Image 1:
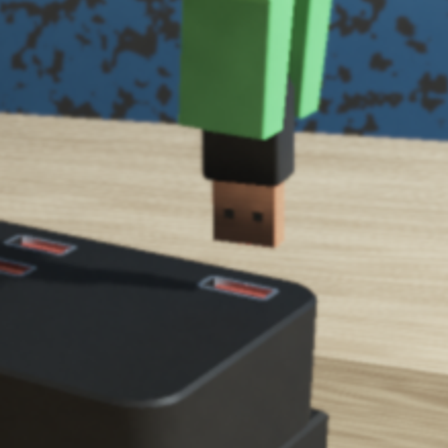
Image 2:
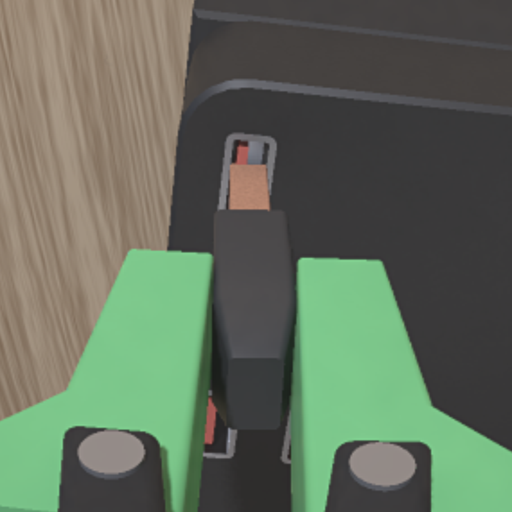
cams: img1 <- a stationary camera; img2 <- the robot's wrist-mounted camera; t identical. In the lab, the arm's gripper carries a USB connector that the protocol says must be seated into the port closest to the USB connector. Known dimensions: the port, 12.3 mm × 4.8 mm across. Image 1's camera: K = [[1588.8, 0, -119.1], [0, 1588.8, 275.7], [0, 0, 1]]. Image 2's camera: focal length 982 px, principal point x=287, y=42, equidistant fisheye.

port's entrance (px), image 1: x=237, y=288
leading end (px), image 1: x=248, y=241
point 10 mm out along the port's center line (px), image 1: x=240, y=236
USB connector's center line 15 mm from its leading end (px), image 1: x=247, y=161
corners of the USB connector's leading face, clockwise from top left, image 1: x=212, y=241, x=222, y=233, x=285, y=241, x=275, y=249
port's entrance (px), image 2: x=246, y=182
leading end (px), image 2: x=246, y=205
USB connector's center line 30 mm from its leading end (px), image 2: x=253, y=366
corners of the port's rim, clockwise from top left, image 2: x=233, y=139, x=269, y=143, x=258, y=223, x=223, y=220
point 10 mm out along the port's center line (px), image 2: x=245, y=220
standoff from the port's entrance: 9.4 mm
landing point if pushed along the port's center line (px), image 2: x=247, y=171
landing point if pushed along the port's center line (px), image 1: x=246, y=289
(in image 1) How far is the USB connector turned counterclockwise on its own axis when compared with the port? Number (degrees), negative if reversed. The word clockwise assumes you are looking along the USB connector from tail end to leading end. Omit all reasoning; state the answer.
+4
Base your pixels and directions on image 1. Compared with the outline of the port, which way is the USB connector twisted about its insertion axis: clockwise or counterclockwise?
It's twisted counterclockwise.
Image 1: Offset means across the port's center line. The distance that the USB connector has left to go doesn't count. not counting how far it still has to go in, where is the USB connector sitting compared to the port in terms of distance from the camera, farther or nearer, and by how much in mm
nearer, 0.7 mm
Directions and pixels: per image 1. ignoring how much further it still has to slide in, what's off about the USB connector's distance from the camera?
it's too close
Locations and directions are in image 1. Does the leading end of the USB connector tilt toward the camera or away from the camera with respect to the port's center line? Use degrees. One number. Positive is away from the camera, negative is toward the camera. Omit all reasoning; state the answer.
+1
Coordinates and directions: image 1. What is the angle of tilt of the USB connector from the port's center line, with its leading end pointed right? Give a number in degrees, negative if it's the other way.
+3
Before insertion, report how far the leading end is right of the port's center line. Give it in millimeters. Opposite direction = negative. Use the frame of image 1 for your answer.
+1.5
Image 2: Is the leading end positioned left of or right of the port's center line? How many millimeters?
right, 0.1 mm
